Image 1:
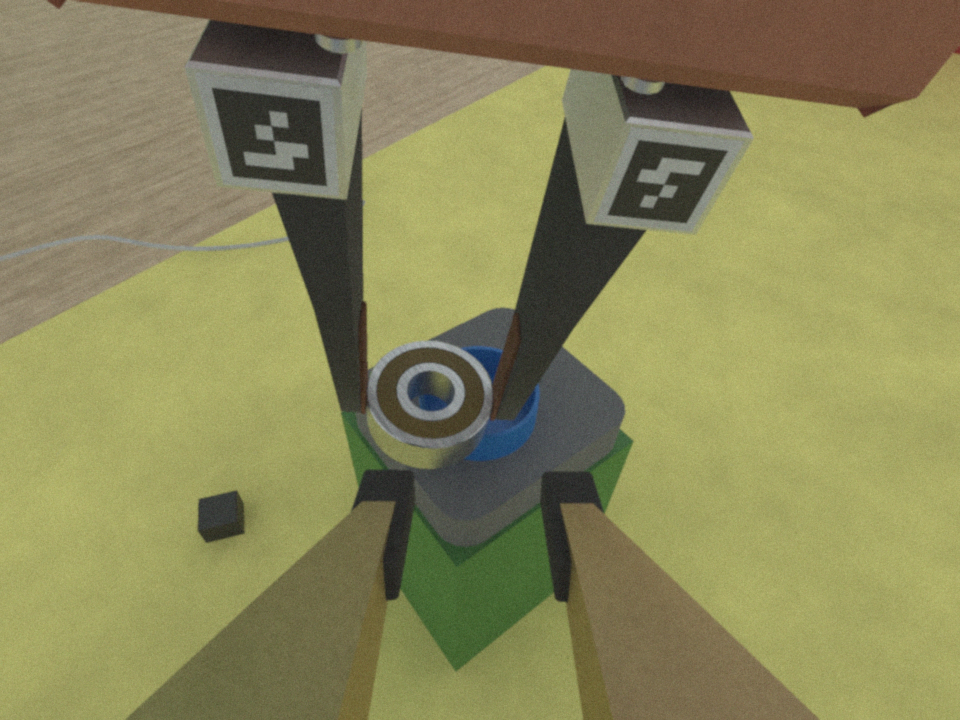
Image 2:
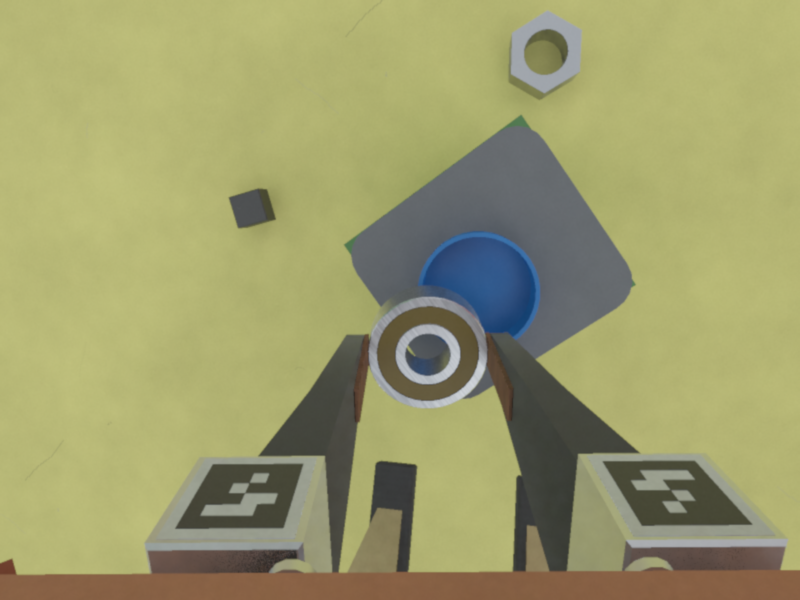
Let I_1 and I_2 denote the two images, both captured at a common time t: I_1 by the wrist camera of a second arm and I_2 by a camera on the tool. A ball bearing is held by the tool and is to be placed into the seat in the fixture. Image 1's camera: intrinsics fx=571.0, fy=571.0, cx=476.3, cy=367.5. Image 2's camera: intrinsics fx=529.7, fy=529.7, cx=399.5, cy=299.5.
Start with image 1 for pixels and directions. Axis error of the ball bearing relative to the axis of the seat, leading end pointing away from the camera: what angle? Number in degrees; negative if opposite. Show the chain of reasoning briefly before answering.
If it were straight, the ball bearing would be seen about 38° from end-on
It's seen about 30° from end-on
Its tail end leans 38 - 30 = 8° toward the camera, so its leading end points away from the camera
Answer: 8

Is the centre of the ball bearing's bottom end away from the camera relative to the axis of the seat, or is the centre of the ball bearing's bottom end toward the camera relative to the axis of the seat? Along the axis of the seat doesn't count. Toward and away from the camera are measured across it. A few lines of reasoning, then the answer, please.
Leading end at (427, 413), seat at (479, 388)
Gap along the axis ≈ 5.0 mm
Pushed straight in, it lands at (428, 424)
Its miss has a component of 35.6 px toward the camera
Scale that way ≈ 2.67 px/mm
Offset = 35.6 / 2.67 = 13.3 mm
Answer: toward

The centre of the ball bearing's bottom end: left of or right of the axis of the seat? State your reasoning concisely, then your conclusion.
Leading end at (427, 413), seat at (479, 388)
Gap along the axis ≈ 5.0 mm
Pushed straight in, it lands at (428, 424)
Its miss has a component of 51.2 px left
Scale that way ≈ 3.42 px/mm
Offset = 51.2 / 3.42 = 15.0 mm
Answer: left

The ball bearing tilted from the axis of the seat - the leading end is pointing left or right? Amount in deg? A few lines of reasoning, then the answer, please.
Leading end at (427, 413)
10 mm back along its center line: (430, 394)
If it were straight, that would be at (426, 390)
The difference has a component of 4.2 px right
At about 3.79 px/mm, that's 4.2 / 3.79 = 1.1 mm
Its tail end leans asin(1.1 / 10) = 6° that way, so its leading end points left
Answer: left, 6°

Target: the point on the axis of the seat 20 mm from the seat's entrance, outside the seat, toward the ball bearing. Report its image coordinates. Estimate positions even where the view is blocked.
(481, 341)

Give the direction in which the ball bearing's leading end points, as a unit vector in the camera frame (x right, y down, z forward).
[-0.14, 0.57, 0.81]

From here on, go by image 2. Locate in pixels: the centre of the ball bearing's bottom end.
(426, 339)

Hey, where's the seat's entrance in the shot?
(477, 293)

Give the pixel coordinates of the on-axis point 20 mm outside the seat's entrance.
(479, 304)

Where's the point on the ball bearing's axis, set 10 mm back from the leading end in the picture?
(427, 352)

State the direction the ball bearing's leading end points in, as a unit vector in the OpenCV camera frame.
[0.01, -0.29, 0.96]

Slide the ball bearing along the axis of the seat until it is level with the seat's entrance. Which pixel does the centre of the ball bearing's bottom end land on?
(427, 335)
